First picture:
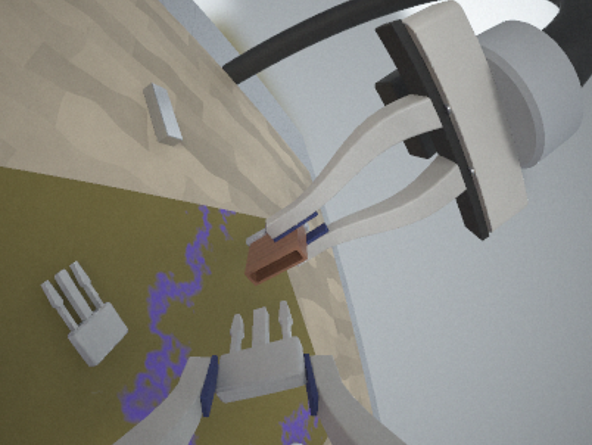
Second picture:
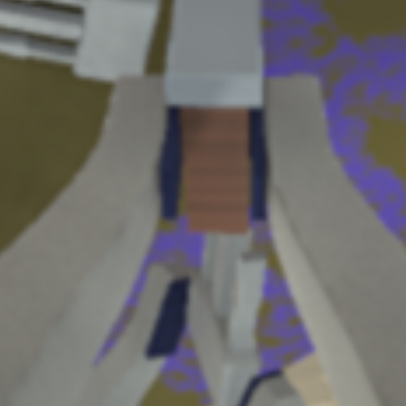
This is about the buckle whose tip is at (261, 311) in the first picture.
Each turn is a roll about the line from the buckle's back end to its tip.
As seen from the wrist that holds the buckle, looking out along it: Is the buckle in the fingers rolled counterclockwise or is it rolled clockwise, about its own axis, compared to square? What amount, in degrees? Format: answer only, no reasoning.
Counterclockwise, 18.1 degrees
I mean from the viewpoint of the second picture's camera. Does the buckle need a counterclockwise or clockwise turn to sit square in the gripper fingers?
Counterclockwise
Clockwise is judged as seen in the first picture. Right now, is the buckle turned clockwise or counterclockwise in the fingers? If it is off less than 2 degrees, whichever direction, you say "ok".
Counterclockwise
